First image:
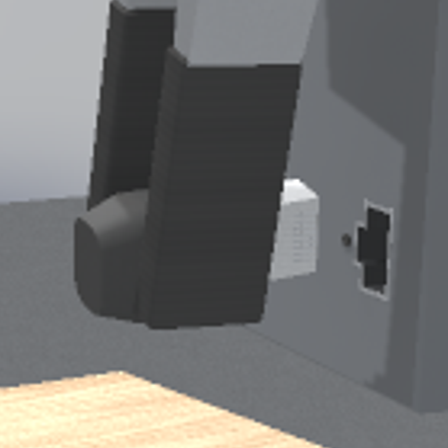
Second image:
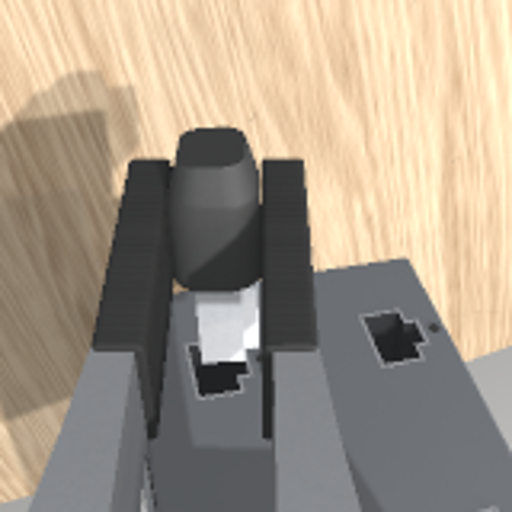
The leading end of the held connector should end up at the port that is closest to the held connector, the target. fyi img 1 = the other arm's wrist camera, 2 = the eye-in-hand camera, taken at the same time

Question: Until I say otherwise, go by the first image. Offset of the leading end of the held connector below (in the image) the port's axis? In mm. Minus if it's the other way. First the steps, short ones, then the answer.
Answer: Leading end at (307, 225), port at (376, 250)
Gap along the axis ≈ 10.6 mm
Pushed straight in, it lands at (372, 222)
Its miss has a component of 28.8 px toward the top of the picture
Scale that way ≈ 6.95 px/mm
Offset = 28.8 / 6.95 = 4.1 mm
Answer: -4.1
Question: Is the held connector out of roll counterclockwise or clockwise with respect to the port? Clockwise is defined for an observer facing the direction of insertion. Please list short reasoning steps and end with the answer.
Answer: Across its leading end, its midline runs from (305, 261) to (309, 187)
Matched to the port, that would run from (310, 264) to (305, 185)
So it's rolled about 13° clockwise
Answer: Clockwise
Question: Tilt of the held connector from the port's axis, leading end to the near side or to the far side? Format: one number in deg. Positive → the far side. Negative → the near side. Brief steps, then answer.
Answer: If it were straight, the held connector would be seen about 62° from end-on
It's seen about 64° from end-on
Its rear end leans 64 - 62 = 2° to the far side, so its leading end points to the near side
Answer: -2
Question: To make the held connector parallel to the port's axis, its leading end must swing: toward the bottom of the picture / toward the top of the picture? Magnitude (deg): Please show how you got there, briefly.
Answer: Leading end at (307, 225)
30 mm back along its center line: (113, 261)
If it were straight, that would be at (112, 234)
The difference has a component of 27.2 px toward the bottom of the picture
At about 7.34 px/mm, that's 27.2 / 7.34 = 3.7 mm
Its rear end leans asin(3.7 / 30) = 7° that way, so its leading end points toward the top of the picture
Answer: 7° down
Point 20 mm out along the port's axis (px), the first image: (251, 257)
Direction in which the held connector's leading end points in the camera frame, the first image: [0.89, -0.21, 0.39]
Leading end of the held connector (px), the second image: (224, 339)
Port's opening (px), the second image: (213, 367)
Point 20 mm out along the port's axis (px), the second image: (208, 280)
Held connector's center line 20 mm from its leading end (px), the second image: (217, 232)
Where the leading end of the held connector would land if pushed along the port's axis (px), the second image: (226, 383)
